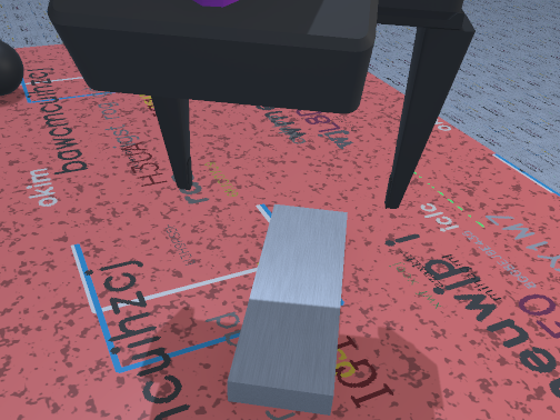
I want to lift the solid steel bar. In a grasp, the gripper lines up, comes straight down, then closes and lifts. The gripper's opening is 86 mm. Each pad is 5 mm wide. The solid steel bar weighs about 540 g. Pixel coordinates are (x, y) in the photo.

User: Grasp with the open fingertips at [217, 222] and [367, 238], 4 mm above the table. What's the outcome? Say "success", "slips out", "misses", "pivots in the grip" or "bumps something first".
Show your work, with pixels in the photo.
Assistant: Way in: clear.
The fingers overlap it by 9 mm from their tips.
Width at the pads: 42 mm
Once gripped, the pads press on it head-on.
Weight: about 540 g
Center of mass: [297, 291], 55 mm horizontally from the middle of where it's gripped
That's more twist than the pads can resist.
Answer: pivots in the grip
